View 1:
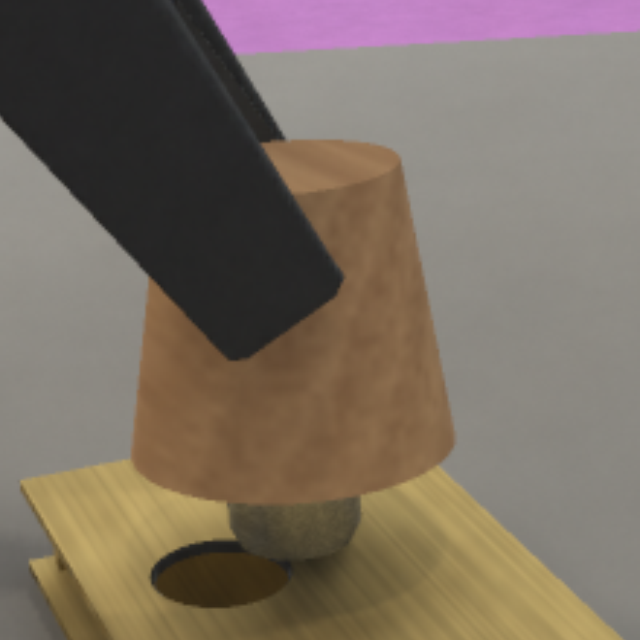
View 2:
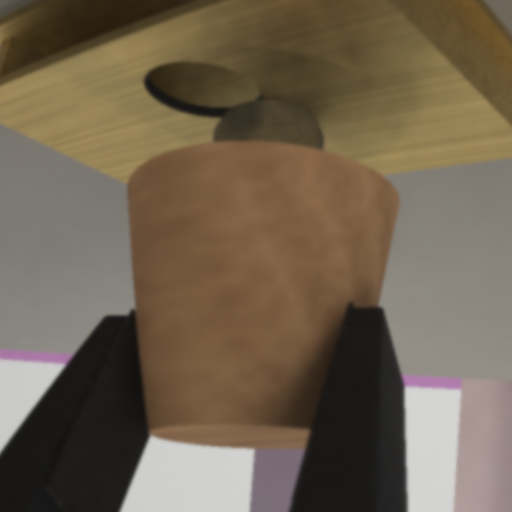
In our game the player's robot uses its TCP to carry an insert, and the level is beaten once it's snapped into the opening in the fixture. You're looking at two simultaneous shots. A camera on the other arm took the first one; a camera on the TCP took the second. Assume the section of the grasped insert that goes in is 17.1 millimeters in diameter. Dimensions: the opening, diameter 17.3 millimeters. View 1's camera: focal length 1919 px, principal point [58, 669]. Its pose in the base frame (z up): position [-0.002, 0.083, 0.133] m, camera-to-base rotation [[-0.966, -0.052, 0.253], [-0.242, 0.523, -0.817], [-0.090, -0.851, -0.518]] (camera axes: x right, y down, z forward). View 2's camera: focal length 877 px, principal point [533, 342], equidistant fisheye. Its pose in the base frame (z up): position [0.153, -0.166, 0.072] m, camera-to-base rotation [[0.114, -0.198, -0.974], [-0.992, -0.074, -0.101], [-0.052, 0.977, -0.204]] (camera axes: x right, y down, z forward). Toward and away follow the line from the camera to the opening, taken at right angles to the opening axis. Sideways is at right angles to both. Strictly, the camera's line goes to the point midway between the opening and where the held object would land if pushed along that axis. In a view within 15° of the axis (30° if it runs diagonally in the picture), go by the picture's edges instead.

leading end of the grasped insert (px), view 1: [295, 537]
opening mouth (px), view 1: [220, 572]
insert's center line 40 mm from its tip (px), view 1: [281, 231]
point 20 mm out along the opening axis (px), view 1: [213, 428]
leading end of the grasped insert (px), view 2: [270, 122]
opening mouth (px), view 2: [203, 91]
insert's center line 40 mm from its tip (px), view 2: [252, 382]
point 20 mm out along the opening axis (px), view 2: [178, 220]
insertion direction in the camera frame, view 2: [0.05, -0.98, 0.20]
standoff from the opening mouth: 0.7 mm
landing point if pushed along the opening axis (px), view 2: [270, 118]
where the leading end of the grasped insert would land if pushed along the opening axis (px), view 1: [295, 542]

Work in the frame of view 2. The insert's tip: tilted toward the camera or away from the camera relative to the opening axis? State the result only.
away

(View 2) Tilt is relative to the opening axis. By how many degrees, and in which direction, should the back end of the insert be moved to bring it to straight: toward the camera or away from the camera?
3°, away from the camera

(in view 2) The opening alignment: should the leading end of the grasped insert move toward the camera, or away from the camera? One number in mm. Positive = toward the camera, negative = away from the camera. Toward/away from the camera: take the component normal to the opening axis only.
5.4

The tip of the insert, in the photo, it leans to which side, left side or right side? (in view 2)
left

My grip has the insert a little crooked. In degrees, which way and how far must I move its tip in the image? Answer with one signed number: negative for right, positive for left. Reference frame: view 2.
-4°

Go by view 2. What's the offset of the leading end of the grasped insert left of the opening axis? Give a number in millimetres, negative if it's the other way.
-10.9
